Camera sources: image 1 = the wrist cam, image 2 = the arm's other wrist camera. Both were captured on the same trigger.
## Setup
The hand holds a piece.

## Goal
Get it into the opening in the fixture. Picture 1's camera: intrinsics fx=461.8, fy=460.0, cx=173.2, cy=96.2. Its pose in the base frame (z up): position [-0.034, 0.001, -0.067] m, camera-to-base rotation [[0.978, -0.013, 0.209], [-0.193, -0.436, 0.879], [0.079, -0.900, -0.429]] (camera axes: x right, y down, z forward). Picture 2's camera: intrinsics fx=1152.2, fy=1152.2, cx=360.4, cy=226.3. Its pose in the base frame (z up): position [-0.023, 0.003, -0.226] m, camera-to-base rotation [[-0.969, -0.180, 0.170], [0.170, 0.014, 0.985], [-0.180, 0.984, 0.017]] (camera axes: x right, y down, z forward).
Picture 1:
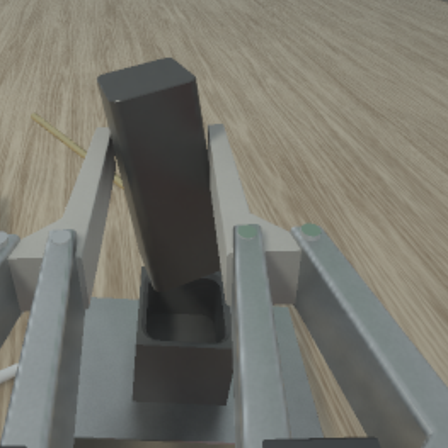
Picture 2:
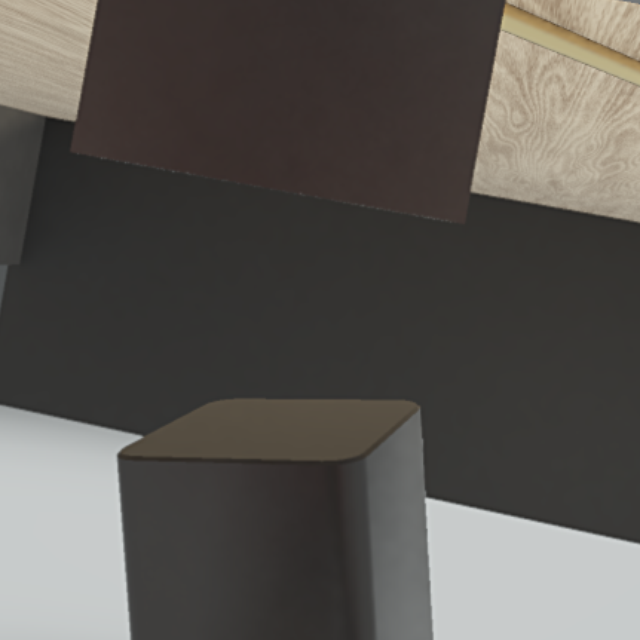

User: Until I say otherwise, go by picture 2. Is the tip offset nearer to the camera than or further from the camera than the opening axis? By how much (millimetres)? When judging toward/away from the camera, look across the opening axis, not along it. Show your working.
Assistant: Picture 2: tip at (276, 425), opening at (279, 190)
Picture 1: tip at (180, 257), opening at (185, 304)
Let g be the gap along the axis, d the offset away from picture 2's camera, and s the offset to the right in picture 2
s ≈ 4.4 mm
In picture 2 it looks 26.3 mm out along the axis: 1.0 g = 26.3
In picture 1 it looks 16.2 mm out along the axis: 0.65 g + 0.76 d - 0.07 s = 16.2
Solving: g = 26.3 mm, d = -0.8 mm
=> 0.8 mm nearer

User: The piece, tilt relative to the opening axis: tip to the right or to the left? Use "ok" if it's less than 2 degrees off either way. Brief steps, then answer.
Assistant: Tip at (276, 425)
20 mm back along its center line: (287, 598)
If it were straight, that would be at (244, 598)
The difference has a component of 42.2 px to the right
At about 8.76 px/mm, that's 42.2 / 8.76 = 4.8 mm
Its tail end leans asin(4.8 / 20) = 14° that way, so its tip points to the left
=> Left

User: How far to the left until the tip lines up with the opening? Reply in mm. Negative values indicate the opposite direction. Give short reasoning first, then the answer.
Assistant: Tip at (276, 425), opening at (279, 190)
Gap along the axis ≈ 26.3 mm
Pushed straight in, it lands at (317, 197)
Its miss has a component of 39.1 px to the right
Scale that way ≈ 8.84 px/mm
Offset = 39.1 / 8.84 = 4.4 mm
=> 4.4

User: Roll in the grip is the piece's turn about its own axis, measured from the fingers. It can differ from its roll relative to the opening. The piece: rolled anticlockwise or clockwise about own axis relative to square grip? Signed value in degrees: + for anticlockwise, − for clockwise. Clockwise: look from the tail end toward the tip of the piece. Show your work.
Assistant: Across its tip, its midline runs from (164, 424) to (395, 427)
Square in the fingers, that would run from (152, 433) to (399, 418)
So it's rolled about 18° anticlockwise
=> 18

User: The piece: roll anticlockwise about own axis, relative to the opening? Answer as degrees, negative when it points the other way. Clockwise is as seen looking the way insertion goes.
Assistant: 18

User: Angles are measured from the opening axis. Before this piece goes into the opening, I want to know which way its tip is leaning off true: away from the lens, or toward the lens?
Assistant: Toward the lens
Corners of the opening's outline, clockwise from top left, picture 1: (148, 272), (220, 276), (228, 340), (145, 336)
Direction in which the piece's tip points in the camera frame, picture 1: [0.16, 0.91, 0.39]
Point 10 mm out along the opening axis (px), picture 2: (263, 276)
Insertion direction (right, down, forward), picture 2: [0.18, -0.98, -0.02]
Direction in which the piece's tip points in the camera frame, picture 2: [-0.06, -1.00, -0.06]
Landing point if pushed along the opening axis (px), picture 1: (174, 304)

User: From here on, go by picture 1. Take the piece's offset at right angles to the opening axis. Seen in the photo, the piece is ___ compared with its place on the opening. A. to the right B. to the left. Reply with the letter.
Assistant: B

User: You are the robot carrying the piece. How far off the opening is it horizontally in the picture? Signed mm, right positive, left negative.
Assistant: -4.3 mm

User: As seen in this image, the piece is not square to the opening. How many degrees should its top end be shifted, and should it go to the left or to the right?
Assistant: 14 degrees, to the right
